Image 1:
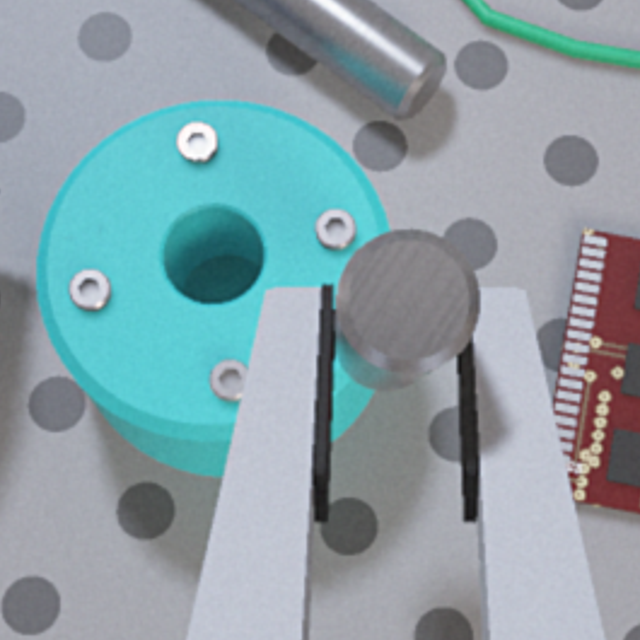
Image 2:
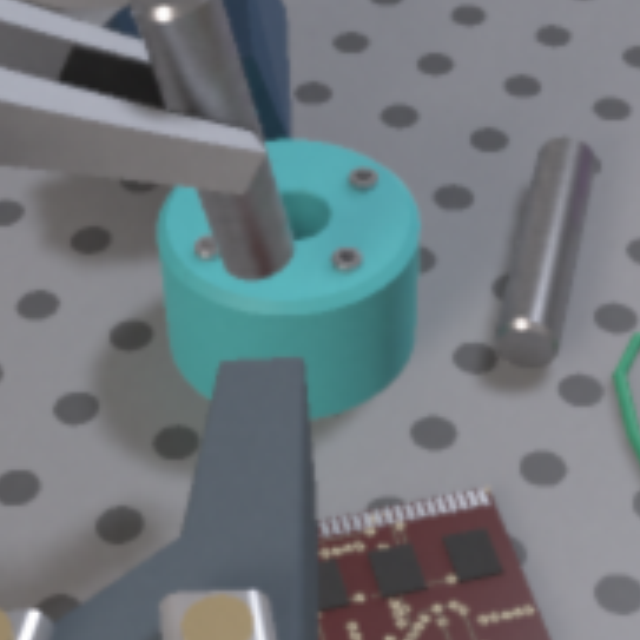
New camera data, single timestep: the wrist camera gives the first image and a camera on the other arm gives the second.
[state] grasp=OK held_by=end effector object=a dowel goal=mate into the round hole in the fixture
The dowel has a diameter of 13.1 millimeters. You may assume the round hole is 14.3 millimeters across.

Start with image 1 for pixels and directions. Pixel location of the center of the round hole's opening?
(213, 254)
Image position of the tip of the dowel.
(384, 340)
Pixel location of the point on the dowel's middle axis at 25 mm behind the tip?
(392, 327)
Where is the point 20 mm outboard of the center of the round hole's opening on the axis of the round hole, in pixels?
(197, 205)
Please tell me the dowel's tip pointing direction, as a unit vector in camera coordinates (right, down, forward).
[-0.04, 0.04, 1.00]
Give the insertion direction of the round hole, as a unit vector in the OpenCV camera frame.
[-0.02, 0.24, 0.97]
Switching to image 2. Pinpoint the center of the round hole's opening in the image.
(292, 214)
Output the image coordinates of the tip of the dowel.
(259, 256)
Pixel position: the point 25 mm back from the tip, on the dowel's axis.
(226, 155)
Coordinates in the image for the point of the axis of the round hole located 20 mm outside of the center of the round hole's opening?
(289, 130)
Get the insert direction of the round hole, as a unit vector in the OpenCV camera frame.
[0.02, 0.68, 0.73]
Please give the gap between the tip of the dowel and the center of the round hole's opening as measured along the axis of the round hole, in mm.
15.0
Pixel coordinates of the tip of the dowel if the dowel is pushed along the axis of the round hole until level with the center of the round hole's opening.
(263, 318)
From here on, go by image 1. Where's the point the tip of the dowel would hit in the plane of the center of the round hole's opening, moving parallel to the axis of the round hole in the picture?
(383, 369)
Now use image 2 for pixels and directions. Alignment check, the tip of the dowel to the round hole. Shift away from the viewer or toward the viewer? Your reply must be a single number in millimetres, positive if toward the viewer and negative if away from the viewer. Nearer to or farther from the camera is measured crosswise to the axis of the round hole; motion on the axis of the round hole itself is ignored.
-28.3
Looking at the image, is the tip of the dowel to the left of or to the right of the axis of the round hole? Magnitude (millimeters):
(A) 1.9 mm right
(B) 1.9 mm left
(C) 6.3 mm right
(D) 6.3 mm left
D
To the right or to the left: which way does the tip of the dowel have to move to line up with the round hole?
Right
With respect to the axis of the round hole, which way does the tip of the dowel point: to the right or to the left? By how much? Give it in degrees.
10° right
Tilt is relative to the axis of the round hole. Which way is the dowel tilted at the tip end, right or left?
Right
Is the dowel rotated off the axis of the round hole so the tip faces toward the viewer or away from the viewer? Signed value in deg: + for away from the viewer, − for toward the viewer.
+6
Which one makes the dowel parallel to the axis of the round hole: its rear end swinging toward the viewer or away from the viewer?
Away
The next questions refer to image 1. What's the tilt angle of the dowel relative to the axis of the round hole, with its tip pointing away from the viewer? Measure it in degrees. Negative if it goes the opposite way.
+12
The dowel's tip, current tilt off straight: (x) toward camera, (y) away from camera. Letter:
y
